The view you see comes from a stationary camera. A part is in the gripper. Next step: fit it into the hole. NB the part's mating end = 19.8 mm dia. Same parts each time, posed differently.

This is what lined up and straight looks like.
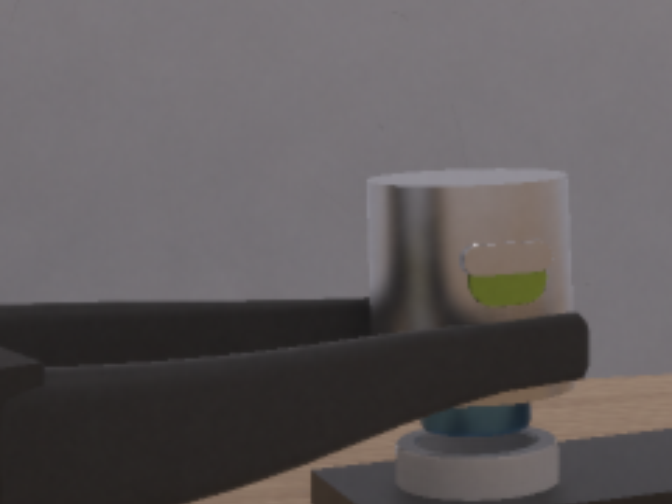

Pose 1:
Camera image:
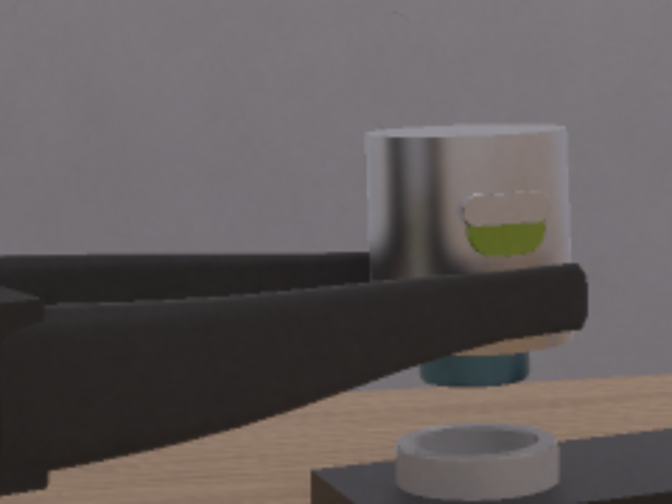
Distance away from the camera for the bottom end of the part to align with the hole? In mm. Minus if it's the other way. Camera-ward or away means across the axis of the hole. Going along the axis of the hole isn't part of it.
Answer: -0.3

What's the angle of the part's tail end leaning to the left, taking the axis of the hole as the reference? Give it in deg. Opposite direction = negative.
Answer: 0

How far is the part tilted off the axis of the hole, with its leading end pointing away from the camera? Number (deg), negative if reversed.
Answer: 0

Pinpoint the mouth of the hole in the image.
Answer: [476, 439]

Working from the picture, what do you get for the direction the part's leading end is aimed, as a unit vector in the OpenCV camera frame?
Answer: [0.03, 1.00, -0.07]

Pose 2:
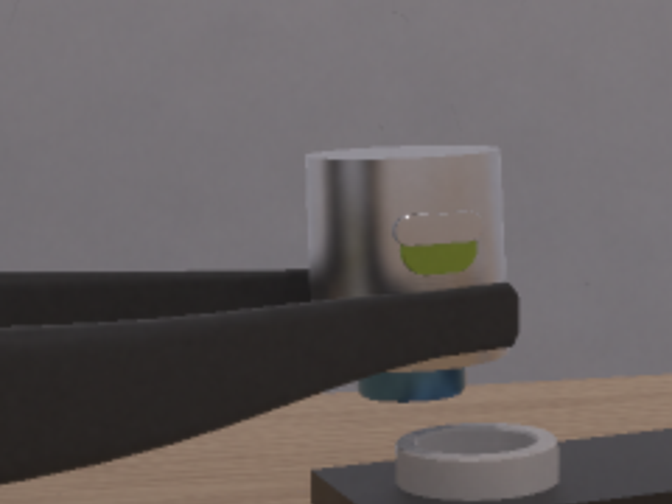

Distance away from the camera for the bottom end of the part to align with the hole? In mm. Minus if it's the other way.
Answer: -9.9

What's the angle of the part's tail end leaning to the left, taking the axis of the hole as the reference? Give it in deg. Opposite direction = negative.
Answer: 0

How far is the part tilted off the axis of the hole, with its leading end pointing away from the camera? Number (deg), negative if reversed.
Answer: 0

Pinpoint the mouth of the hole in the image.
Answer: [476, 439]

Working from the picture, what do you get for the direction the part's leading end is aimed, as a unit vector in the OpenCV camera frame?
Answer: [0.04, 1.00, -0.07]

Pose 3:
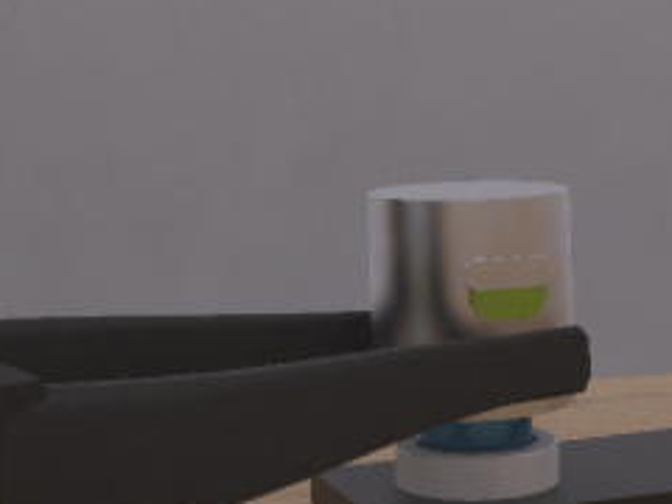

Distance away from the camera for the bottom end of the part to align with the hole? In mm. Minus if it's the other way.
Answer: -0.3

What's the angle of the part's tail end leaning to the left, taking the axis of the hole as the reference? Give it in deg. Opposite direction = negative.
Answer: 0

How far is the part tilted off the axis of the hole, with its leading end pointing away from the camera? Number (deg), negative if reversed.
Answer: 0

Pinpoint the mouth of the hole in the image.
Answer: [476, 439]

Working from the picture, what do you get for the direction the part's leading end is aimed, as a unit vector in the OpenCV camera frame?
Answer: [0.03, 1.00, -0.06]

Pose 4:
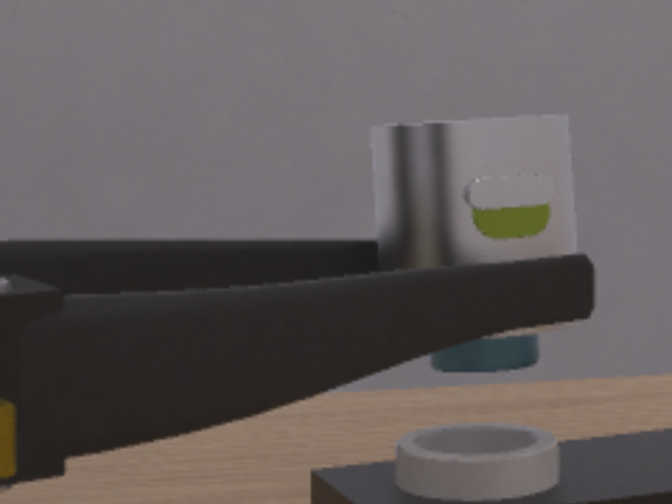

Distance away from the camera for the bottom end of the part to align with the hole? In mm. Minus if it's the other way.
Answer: -3.6

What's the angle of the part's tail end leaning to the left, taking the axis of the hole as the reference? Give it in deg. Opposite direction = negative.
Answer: 2

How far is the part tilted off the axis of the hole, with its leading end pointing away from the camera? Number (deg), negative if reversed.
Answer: -2

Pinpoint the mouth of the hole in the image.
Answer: [476, 439]

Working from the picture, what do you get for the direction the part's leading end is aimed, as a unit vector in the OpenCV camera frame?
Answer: [0.06, 0.99, -0.11]
